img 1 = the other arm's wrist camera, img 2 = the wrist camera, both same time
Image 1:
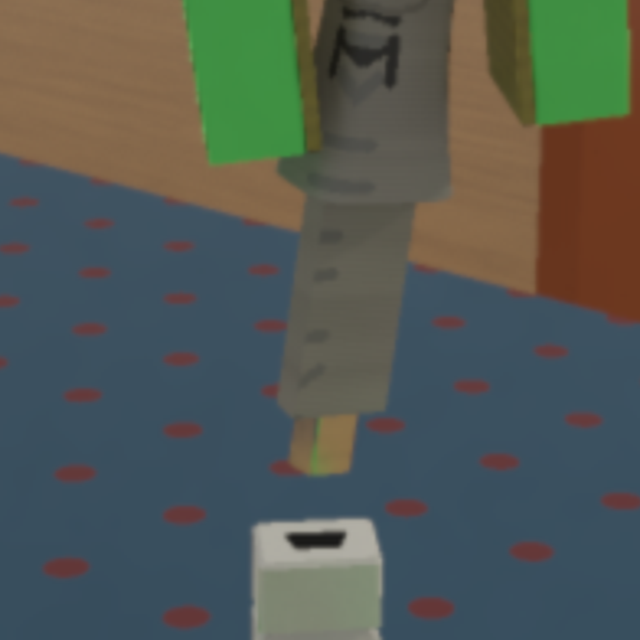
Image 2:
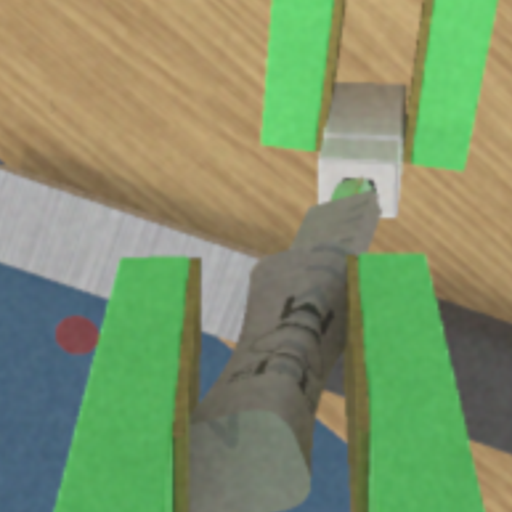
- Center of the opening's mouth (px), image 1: (316, 540)
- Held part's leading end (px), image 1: (322, 466)
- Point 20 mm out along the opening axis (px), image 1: (320, 296)
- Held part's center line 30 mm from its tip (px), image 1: (378, 80)
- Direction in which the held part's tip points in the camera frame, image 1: [-0.15, 0.96, 0.23]
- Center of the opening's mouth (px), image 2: (357, 189)
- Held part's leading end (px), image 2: (353, 189)
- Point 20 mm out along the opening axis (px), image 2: (344, 275)
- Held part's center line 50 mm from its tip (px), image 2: (242, 454)
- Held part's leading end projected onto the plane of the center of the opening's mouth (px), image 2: (358, 158)
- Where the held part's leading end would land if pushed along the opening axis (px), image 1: (321, 564)
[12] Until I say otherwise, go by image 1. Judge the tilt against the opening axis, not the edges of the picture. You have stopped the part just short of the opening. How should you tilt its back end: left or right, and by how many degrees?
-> Left, 7°
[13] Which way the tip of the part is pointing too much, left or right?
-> It points too much to the left.
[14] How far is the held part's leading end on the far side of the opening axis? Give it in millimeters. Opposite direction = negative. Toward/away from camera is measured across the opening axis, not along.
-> -3.9
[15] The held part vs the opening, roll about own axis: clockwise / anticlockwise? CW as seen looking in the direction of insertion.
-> Anticlockwise
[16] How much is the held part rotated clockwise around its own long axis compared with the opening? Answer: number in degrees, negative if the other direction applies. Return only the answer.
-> -22
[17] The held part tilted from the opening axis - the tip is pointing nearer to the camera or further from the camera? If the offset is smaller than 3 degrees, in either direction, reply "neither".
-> neither
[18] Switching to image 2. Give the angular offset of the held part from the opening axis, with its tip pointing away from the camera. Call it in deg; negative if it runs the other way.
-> -1
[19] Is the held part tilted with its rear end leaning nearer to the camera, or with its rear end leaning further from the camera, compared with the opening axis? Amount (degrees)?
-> Further, 1 degree
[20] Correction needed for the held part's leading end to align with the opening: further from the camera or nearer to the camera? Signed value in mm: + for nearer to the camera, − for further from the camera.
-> -3.9
